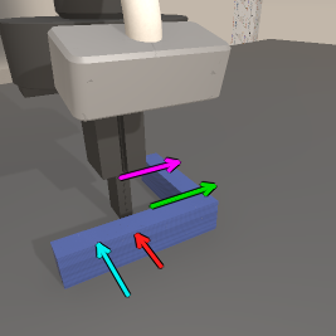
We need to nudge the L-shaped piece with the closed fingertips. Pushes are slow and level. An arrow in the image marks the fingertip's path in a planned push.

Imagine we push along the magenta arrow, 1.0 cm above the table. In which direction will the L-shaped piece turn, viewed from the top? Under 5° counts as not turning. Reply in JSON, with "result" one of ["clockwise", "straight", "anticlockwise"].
{"result": "clockwise"}
